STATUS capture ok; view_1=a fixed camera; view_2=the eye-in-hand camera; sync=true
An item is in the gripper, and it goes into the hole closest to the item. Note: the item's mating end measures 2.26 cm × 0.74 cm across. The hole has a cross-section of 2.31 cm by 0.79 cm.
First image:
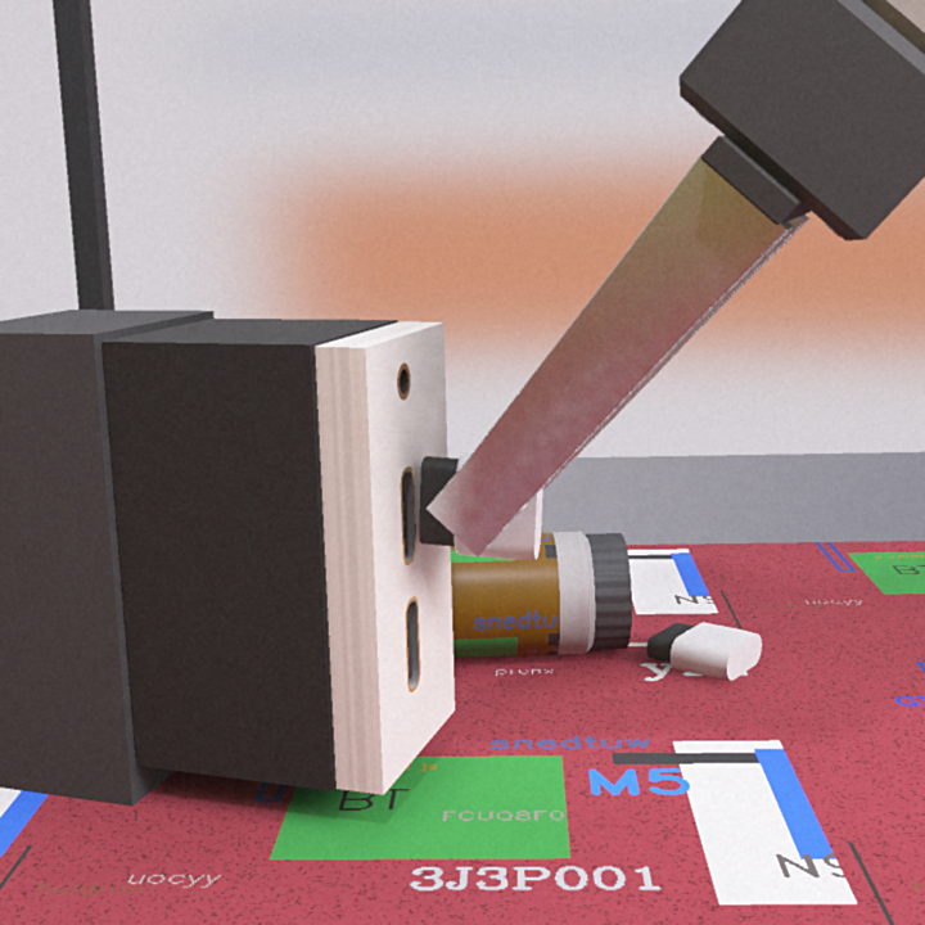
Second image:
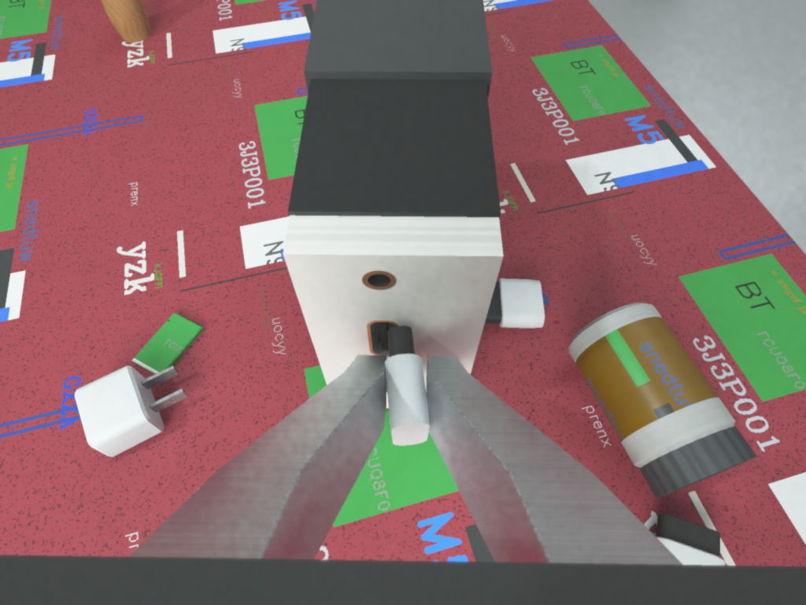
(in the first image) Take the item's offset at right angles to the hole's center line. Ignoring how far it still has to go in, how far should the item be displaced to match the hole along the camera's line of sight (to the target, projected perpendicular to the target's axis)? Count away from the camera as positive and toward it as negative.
-4 mm

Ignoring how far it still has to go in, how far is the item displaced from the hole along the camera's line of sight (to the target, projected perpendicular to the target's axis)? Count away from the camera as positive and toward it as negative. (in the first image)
+4 mm

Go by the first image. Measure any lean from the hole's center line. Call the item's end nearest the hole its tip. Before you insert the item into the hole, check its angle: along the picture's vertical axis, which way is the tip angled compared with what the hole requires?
Up

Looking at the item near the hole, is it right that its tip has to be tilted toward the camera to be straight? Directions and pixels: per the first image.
No

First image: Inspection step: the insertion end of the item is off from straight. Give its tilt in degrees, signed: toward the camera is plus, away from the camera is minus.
7°

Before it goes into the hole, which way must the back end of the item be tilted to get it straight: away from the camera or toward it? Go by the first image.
The back end must be tilted 7° toward the camera.

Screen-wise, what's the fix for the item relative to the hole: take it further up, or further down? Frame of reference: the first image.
Take it further down on the screen.
